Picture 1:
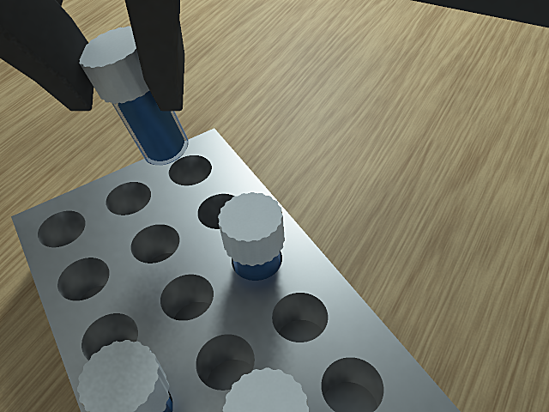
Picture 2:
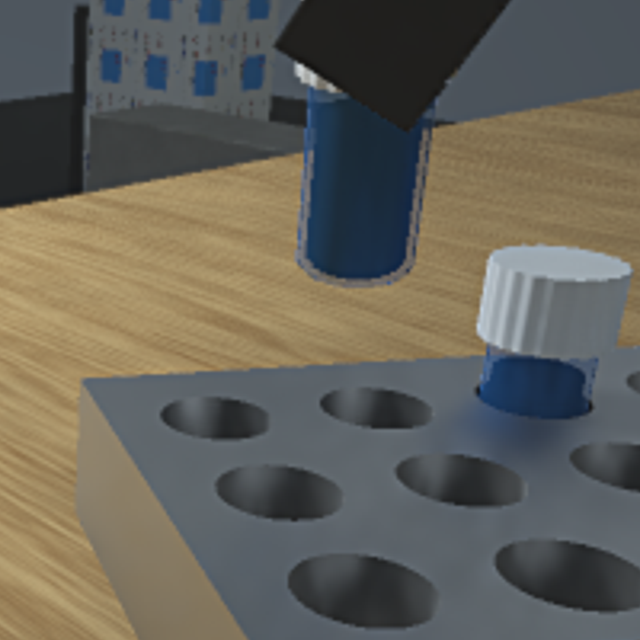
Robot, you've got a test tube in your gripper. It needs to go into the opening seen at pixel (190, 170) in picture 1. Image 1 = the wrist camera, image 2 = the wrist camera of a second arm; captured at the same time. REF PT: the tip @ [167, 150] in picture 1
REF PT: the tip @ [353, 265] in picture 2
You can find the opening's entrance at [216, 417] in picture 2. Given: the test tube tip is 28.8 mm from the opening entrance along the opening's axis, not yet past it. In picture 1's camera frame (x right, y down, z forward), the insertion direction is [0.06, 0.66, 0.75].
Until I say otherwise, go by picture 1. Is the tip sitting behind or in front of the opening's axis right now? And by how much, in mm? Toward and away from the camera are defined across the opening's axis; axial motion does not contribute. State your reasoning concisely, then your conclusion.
Picture 1: tip at [167, 150], opening at [190, 170]
Picture 2: tip at [353, 265], opening at [216, 417]
Let g be the gap along the axis, d the offset away from picture 1's camera, and s the offset to the right in picture 1
s ≈ -6.6 mm
In picture 1 it looks 8.9 mm out along the axis: 0.73 g + 0.68 d + 0.01 s = 8.9
In picture 2 it looks 18.4 mm across the axis (right is positive): -0.99 d - 0.11 s = 18.4
Solving: g = 28.9 mm, d = -17.9 mm
Answer: 17.9 mm in front

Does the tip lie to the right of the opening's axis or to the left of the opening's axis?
Left
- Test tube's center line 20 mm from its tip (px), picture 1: [143, 106]
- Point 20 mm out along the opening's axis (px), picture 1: [180, 134]
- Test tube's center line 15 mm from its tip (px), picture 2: [363, 172]
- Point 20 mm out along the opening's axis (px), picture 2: [225, 304]
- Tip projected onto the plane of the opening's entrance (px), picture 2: [331, 437]
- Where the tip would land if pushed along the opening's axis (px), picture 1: [182, 203]

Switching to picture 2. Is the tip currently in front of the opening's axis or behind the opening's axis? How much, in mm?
3.7 mm in front
